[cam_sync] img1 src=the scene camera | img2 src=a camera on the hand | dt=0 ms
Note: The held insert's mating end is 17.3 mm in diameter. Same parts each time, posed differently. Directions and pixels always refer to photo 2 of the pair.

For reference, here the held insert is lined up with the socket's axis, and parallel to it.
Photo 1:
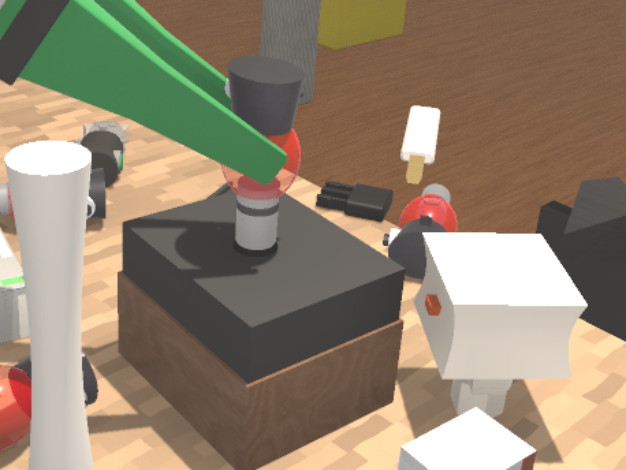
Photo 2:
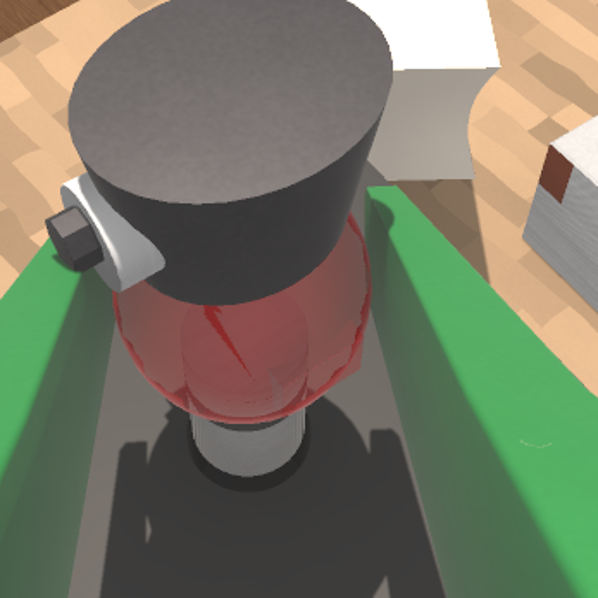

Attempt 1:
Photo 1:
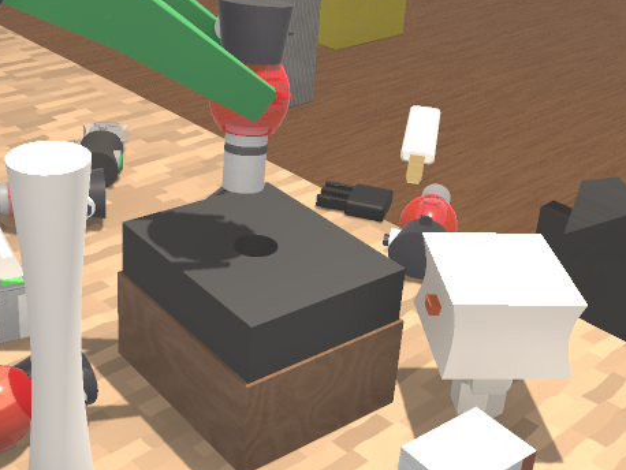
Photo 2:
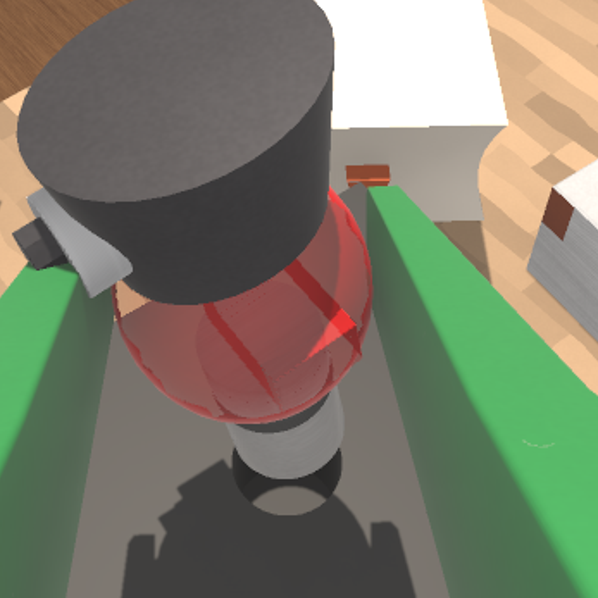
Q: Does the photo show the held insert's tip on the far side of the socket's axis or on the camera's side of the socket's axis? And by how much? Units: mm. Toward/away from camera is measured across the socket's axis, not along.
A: Camera's side, 7 mm
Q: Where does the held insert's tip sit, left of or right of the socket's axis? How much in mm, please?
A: 0 mm
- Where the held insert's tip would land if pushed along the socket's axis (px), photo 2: (287, 497)

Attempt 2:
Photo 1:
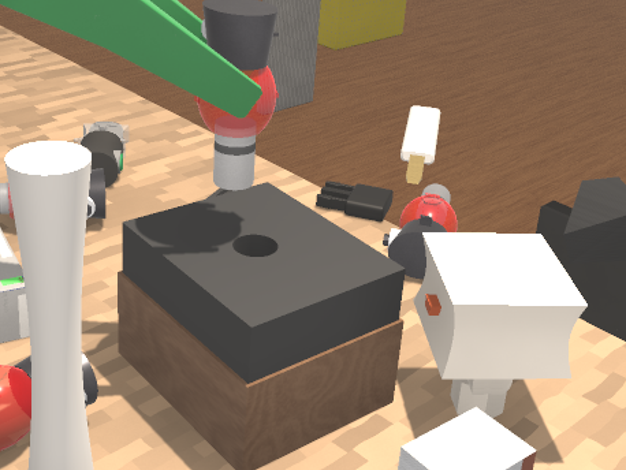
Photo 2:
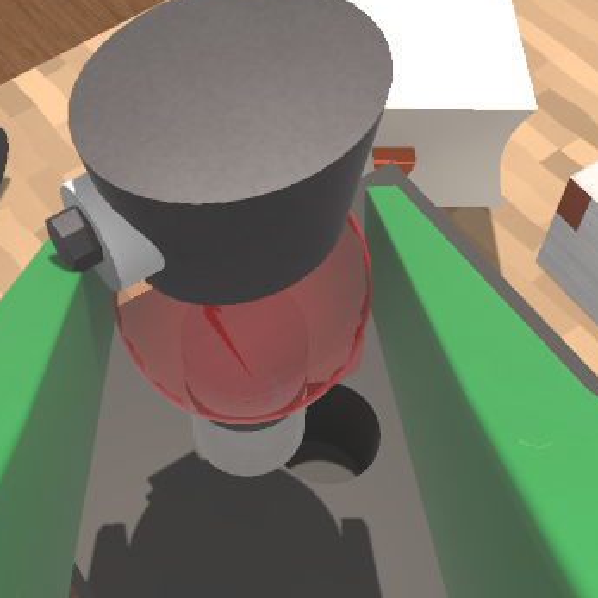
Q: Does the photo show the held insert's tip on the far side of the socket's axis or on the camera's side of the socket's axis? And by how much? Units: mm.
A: Camera's side, 12 mm
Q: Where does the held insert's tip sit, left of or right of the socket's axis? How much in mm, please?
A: Left, 13 mm
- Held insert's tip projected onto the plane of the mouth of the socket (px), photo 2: (244, 484)

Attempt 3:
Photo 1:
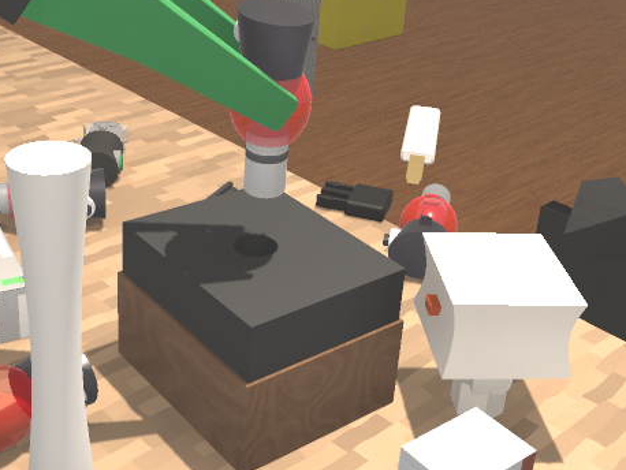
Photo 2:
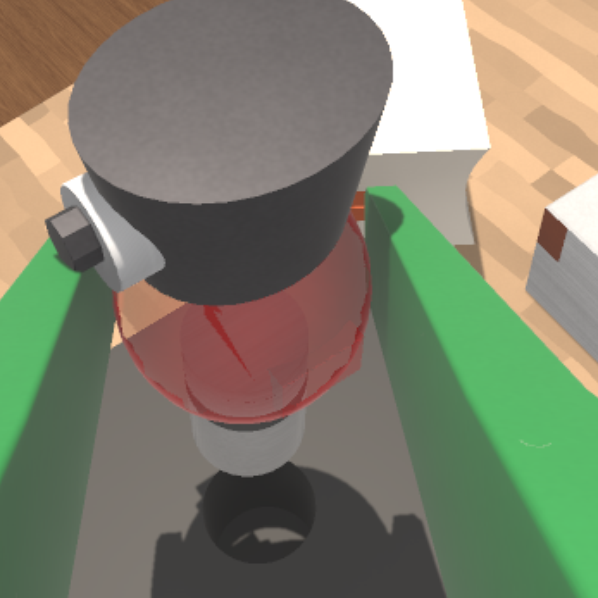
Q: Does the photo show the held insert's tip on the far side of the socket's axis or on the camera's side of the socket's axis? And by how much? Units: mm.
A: Far side, 2 mm
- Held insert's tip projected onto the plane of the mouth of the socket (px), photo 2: (258, 494)

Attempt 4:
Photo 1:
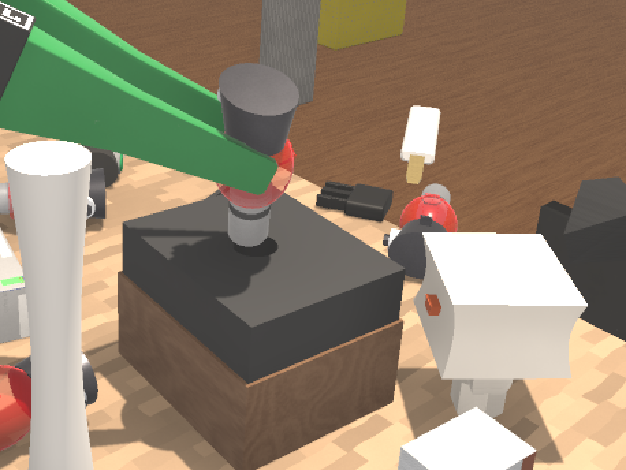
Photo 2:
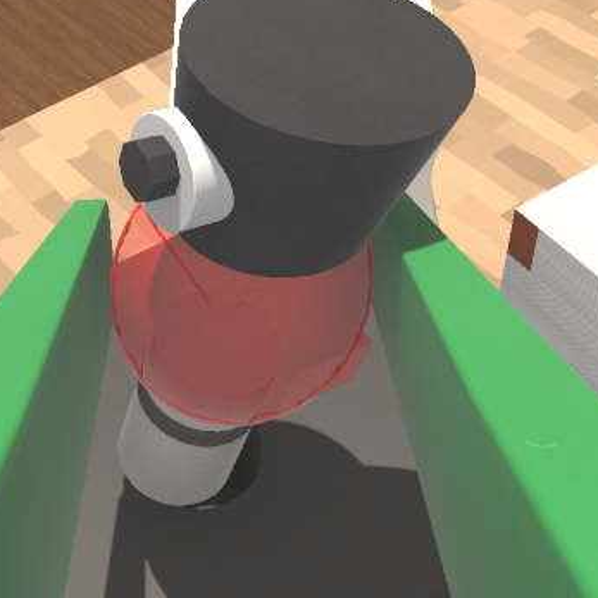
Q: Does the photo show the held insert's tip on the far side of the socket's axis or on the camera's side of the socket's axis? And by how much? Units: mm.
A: Camera's side, 3 mm
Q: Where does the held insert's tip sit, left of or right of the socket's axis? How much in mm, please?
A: Left, 4 mm
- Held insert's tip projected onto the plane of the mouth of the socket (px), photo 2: (176, 471)
